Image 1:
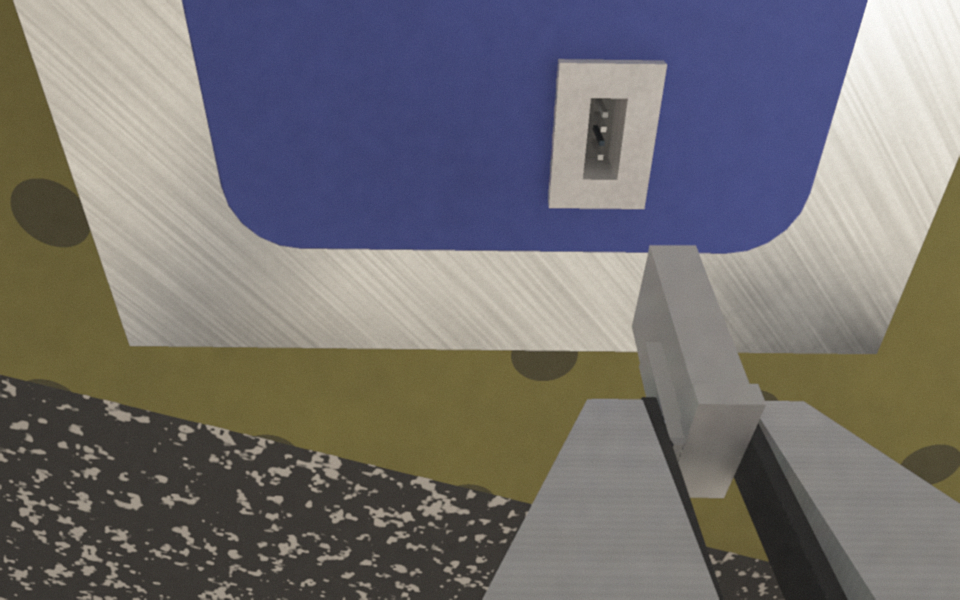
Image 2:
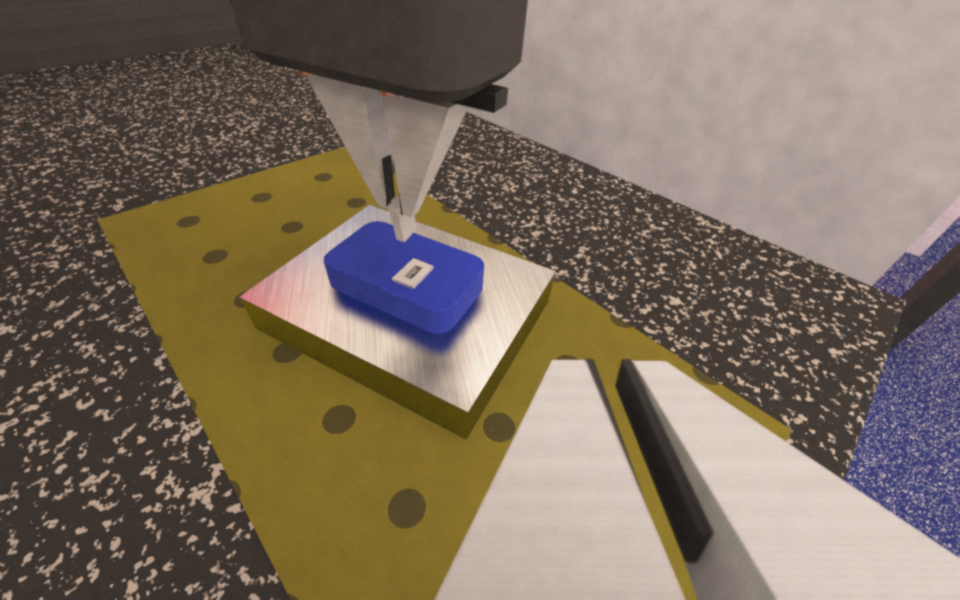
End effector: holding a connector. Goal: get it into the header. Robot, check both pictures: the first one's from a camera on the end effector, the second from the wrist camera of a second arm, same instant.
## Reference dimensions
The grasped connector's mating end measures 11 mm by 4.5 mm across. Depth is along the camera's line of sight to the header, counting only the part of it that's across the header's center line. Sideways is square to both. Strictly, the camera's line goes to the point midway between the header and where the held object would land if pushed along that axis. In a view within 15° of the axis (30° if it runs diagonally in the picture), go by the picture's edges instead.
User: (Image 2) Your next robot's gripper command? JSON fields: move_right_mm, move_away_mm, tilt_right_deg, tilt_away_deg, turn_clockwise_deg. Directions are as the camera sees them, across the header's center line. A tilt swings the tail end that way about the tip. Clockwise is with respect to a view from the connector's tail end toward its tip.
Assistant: {"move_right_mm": 1.5, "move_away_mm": 5.3, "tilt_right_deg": 5, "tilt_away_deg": 7, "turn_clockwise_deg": 0}
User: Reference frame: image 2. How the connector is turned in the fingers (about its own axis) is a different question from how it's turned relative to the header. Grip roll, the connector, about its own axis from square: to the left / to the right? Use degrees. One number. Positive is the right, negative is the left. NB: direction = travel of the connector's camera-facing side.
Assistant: 0
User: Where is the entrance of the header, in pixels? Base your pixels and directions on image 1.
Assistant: (604, 140)
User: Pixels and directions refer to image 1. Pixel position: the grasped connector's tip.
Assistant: (661, 286)
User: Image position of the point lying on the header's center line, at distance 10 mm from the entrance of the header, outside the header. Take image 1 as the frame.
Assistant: (616, 168)
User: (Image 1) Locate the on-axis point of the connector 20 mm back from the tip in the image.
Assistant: (710, 447)
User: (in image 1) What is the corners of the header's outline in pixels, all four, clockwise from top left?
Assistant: (590, 97), (628, 98), (617, 180), (582, 179)
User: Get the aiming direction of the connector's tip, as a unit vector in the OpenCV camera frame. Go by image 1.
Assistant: [0.00, -0.67, 0.75]
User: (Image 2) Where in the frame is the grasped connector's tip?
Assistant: (406, 234)
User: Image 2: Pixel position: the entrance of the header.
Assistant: (413, 272)
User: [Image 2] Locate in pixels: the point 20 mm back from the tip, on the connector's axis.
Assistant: (399, 201)
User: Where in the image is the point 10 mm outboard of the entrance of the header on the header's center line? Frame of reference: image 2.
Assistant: (412, 257)
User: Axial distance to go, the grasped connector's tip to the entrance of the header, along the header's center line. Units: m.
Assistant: 0.0289 m
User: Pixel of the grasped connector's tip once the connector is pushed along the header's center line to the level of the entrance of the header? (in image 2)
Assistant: (411, 278)
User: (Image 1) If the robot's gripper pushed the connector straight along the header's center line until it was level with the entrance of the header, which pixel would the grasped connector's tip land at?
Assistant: (615, 176)
